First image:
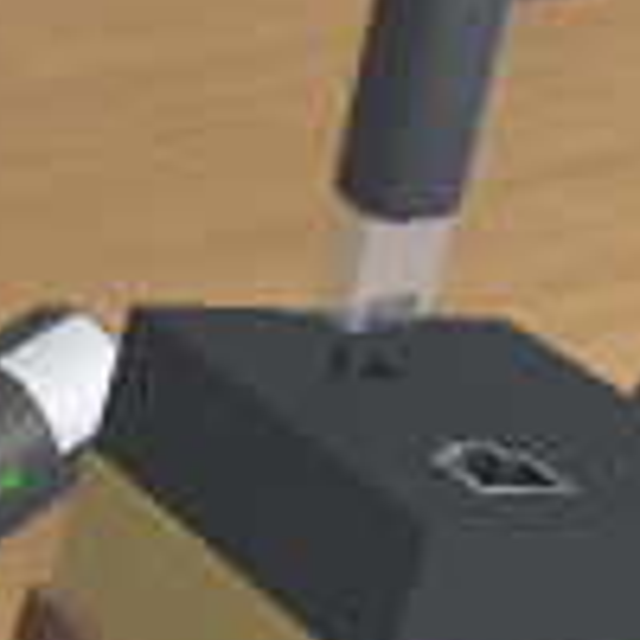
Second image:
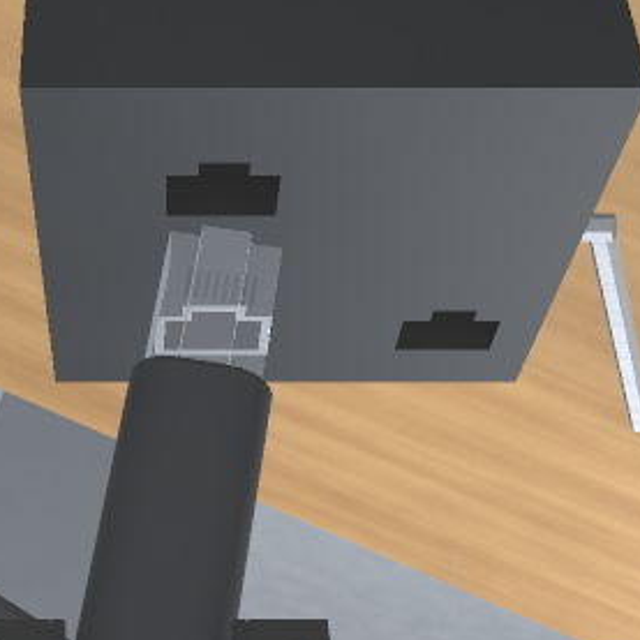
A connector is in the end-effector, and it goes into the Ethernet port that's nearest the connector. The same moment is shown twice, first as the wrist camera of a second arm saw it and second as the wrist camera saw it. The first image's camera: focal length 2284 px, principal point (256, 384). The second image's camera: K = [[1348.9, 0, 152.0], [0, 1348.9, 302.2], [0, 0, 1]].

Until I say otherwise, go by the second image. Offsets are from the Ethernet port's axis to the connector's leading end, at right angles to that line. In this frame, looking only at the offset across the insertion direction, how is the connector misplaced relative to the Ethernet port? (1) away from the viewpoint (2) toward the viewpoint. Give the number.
1
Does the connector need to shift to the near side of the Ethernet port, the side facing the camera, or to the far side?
near
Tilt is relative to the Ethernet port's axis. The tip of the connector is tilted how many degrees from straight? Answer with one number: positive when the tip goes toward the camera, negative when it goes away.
+5.4°
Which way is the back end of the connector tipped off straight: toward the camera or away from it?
The back end is tipped away from the camera.
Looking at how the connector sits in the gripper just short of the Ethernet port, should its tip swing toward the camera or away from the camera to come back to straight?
Its tip should swing 5.4° away from the camera.
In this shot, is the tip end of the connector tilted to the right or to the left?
It's tilted to the right.
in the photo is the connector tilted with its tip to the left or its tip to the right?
right
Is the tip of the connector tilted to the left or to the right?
The tip is tilted to the right.
